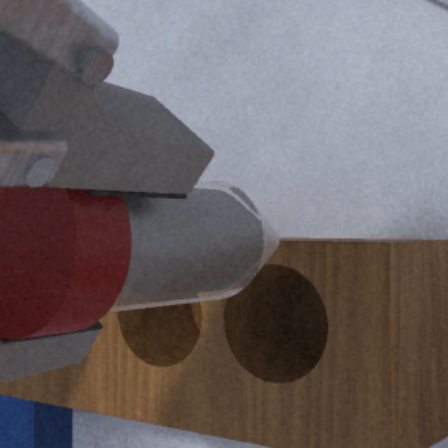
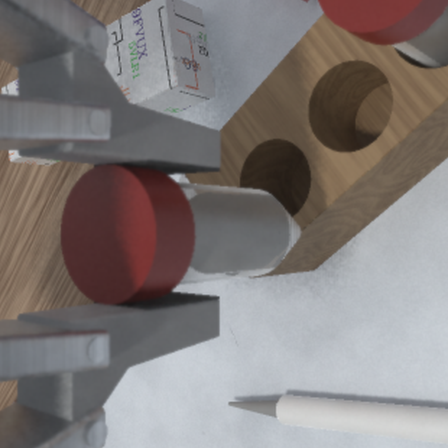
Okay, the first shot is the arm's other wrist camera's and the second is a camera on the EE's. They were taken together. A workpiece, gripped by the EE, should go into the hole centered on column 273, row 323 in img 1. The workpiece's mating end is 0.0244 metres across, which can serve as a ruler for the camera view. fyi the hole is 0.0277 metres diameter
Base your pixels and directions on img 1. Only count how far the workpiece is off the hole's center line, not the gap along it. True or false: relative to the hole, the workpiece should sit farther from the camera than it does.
True
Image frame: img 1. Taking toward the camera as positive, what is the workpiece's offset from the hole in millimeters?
4.6 mm
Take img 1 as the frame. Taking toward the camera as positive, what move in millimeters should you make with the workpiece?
-4.6 mm
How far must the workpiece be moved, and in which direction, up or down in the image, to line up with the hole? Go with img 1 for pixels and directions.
19.2 mm down
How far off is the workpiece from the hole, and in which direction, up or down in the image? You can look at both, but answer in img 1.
19.2 mm up
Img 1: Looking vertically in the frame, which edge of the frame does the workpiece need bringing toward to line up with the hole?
The bottom edge
